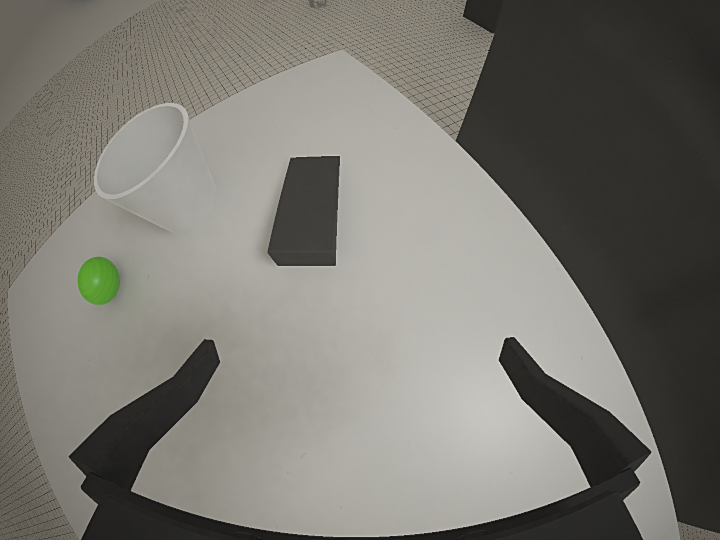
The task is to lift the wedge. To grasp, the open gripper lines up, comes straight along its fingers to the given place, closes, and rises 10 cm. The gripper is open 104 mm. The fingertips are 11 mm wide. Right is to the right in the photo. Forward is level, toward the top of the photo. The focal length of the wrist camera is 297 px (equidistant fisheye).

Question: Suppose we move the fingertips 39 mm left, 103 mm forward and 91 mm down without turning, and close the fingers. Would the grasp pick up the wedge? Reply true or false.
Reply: true

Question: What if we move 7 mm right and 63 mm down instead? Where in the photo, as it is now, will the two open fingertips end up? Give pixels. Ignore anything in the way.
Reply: (279, 358) and (463, 355)

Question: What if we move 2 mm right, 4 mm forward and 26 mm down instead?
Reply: (248, 346) and (480, 343)

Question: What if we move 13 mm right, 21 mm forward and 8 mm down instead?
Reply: (259, 300) and (515, 297)
